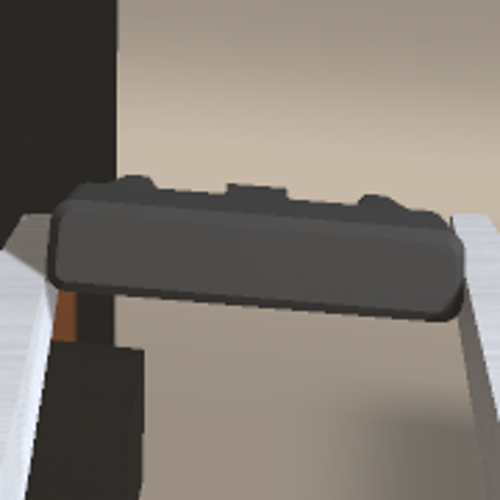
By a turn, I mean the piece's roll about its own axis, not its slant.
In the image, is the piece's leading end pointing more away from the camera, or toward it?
away
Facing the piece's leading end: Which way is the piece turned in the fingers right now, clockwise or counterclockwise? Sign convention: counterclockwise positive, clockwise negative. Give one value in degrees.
5
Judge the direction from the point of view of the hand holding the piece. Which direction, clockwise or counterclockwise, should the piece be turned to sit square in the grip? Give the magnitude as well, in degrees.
counterclockwise, 5°
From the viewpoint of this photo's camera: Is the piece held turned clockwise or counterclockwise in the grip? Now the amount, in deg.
clockwise, 5°
